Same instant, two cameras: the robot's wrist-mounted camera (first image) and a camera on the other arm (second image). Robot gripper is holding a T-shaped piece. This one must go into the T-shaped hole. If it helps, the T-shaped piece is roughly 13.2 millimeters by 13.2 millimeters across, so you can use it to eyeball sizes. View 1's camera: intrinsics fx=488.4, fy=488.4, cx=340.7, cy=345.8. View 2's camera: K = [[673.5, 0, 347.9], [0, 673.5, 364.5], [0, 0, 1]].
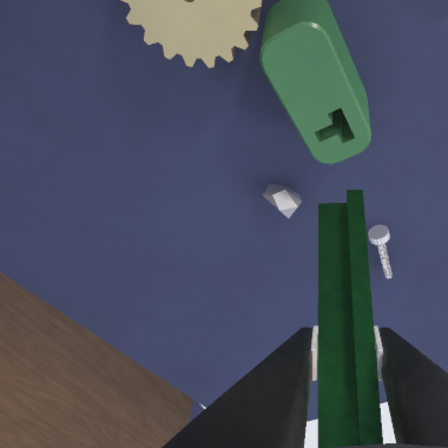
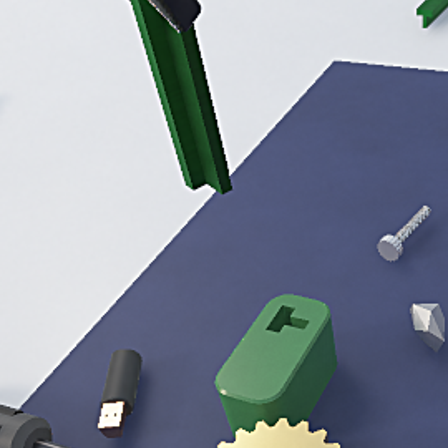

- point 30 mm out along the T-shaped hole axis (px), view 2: [278, 260]
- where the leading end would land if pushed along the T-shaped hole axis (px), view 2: [256, 340]
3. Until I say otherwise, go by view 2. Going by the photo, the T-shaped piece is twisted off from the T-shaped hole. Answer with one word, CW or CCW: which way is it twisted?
CW
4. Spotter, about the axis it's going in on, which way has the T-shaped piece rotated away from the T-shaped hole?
Clockwise
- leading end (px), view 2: [215, 184]
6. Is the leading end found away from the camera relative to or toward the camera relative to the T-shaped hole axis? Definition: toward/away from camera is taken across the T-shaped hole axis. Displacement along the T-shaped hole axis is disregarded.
toward
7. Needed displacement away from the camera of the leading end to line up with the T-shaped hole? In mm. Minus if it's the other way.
6.1
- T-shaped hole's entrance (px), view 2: [290, 321]
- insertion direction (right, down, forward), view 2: [0.08, 0.67, 0.74]
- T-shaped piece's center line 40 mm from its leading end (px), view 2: [180, 50]
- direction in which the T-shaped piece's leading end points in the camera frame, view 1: [-0.03, -0.82, 0.58]
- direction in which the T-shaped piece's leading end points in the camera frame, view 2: [0.08, 0.67, 0.74]
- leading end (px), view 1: [340, 208]
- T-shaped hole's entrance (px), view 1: [332, 130]
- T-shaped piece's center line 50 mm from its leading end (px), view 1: [345, 340]
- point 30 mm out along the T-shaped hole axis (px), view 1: [333, 175]
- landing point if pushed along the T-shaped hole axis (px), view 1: [335, 92]
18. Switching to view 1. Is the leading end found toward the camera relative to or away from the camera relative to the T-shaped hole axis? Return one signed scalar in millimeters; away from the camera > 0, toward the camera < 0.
-15.4
